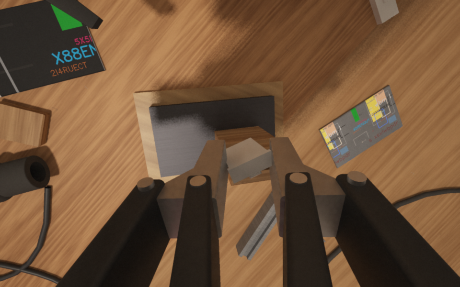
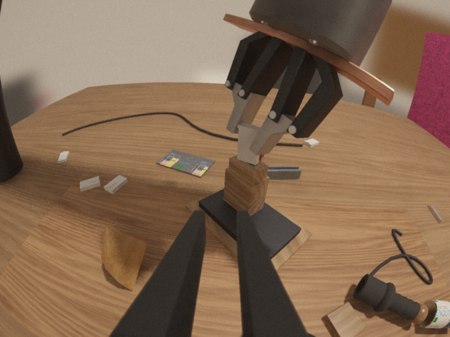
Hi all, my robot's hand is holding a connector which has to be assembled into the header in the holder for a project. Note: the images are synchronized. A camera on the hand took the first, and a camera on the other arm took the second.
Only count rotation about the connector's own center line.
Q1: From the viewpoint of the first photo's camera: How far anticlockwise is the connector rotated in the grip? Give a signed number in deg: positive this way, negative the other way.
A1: 20
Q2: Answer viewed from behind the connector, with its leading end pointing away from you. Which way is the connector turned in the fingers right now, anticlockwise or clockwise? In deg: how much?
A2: 20° anticlockwise
